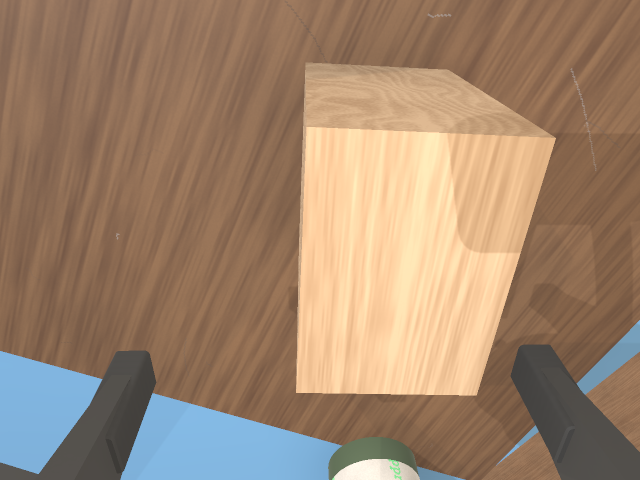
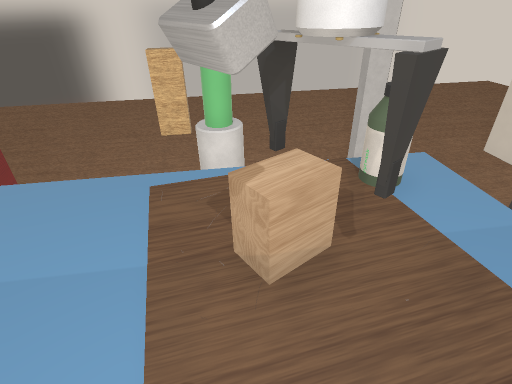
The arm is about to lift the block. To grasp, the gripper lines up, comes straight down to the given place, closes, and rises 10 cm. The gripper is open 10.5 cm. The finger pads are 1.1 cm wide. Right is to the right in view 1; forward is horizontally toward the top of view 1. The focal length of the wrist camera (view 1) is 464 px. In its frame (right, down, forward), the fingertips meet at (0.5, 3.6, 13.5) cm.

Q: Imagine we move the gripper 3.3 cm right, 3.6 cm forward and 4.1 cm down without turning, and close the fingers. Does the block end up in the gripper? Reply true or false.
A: true
